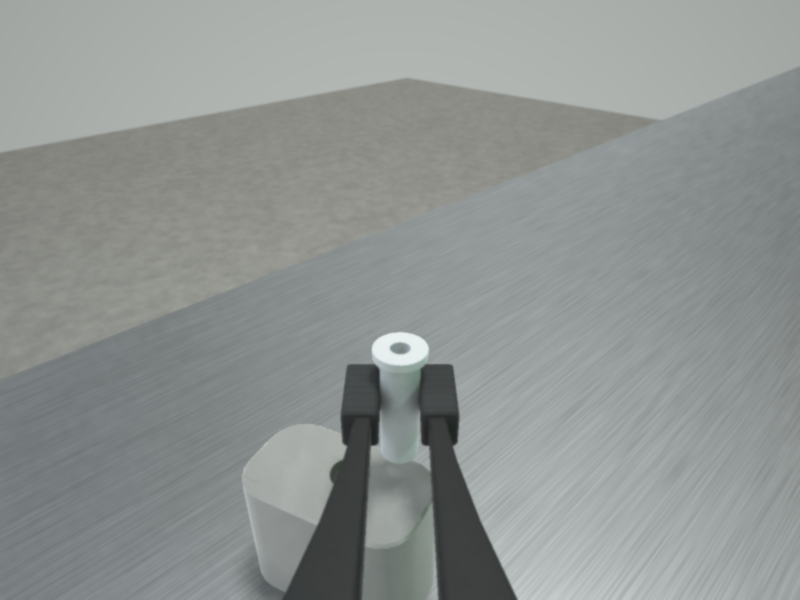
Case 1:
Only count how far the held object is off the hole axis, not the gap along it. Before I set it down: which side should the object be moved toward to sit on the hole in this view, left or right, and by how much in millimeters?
Left, 11.8 millimeters
